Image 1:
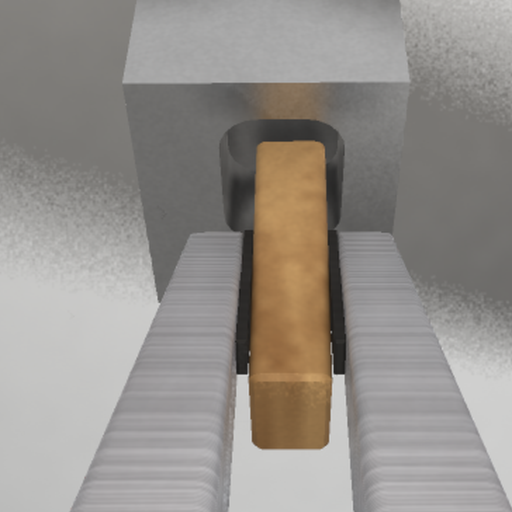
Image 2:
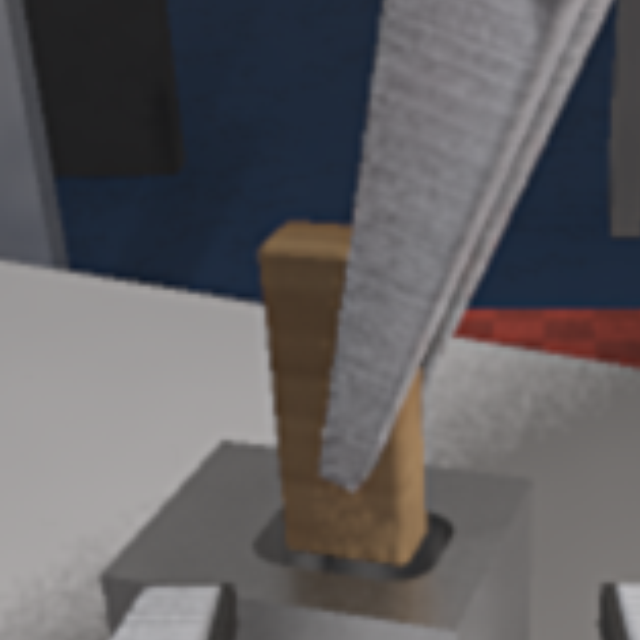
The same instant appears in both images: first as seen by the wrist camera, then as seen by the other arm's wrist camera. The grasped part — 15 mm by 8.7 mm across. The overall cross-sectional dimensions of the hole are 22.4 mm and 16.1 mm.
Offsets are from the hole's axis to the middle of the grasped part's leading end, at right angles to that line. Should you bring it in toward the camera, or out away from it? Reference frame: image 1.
Out away from it
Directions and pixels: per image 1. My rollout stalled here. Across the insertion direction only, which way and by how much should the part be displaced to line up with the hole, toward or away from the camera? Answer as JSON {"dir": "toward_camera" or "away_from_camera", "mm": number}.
{"dir": "away_from_camera", "mm": 0.7}
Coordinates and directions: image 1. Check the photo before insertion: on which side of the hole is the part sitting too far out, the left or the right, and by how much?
The right, 1.1 mm
